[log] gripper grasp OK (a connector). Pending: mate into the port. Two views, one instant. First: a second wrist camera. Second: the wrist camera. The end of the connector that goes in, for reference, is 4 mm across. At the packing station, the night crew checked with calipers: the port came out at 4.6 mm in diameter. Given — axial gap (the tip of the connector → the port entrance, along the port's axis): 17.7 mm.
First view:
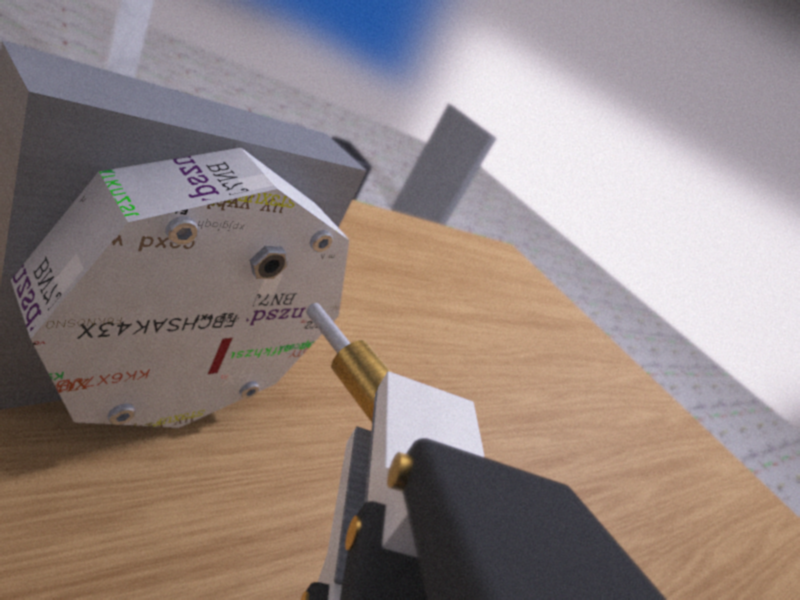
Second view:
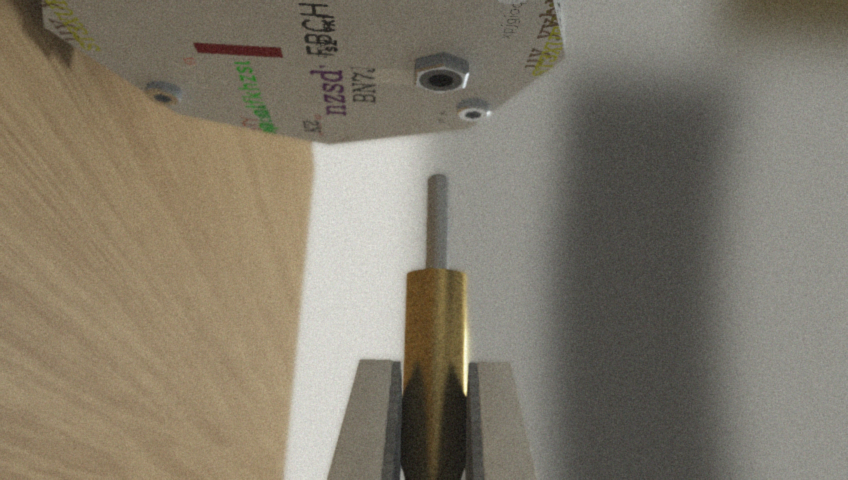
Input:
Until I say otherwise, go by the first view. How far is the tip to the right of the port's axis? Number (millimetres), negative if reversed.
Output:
1.6
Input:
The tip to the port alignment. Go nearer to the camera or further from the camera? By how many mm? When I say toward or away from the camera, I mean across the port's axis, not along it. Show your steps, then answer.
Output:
The first view: tip at (311, 307), port at (271, 266)
The second view: tip at (438, 176), port at (440, 80)
Let g be the gap along the axis, d the offset away from the first view's camera, and s the offset to the right in the first view
s ≈ 1.6 mm
In the first view it looks 14.3 mm out along the axis: 0.75 g + 0.66 d - 0.01 s = 14.3
In the second view it looks -0.1 mm across the axis (right is positive): -0.71 d + 0.7 s = -0.1
Solving: g = 17.6 mm, d = 1.7 mm
Answer: 1.7 mm nearer
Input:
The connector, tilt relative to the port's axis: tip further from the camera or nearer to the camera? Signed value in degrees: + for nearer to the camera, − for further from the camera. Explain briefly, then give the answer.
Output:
If it were straight, the connector would be seen about 55° from end-on
It's seen about 55° from end-on
Its rear end leans 55 - 55 = 0°
Answer: 0
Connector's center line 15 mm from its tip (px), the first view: (343, 347)
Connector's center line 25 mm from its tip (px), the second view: (435, 315)
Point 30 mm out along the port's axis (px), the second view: (437, 239)
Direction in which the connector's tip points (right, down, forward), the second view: [0.02, -0.96, 0.26]
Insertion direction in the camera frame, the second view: [0.02, -0.96, 0.26]
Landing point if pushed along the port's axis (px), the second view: (440, 86)
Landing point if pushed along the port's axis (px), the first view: (279, 266)
